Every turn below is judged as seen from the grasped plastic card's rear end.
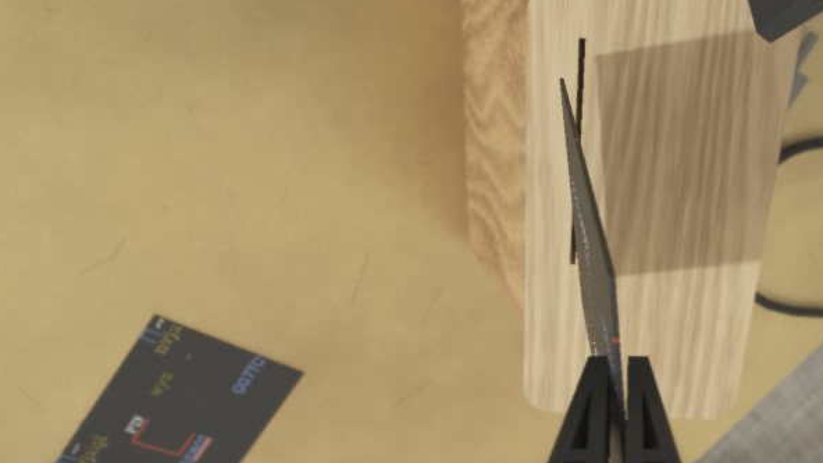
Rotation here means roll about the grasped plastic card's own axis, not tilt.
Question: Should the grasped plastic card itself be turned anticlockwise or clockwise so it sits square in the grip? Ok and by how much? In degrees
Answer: 3° clockwise
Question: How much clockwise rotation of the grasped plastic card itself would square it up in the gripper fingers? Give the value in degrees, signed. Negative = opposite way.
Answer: 3
